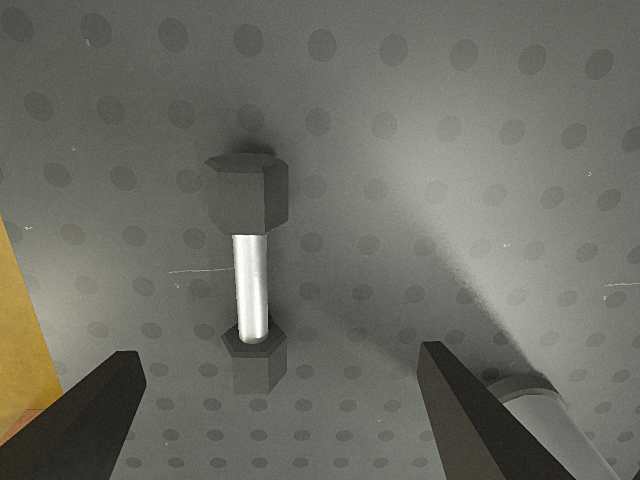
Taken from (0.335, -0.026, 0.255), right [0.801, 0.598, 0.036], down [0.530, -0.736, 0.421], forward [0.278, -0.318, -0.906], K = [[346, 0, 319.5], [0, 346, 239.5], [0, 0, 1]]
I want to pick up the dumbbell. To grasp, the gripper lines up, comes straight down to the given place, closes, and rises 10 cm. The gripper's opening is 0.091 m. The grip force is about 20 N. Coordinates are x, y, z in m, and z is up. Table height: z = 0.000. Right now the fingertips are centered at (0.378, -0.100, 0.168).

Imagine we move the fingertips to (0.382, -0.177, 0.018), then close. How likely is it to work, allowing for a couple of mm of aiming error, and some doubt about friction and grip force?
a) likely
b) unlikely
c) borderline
a

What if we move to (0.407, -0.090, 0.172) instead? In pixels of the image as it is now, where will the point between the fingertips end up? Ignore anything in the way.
(371, 391)
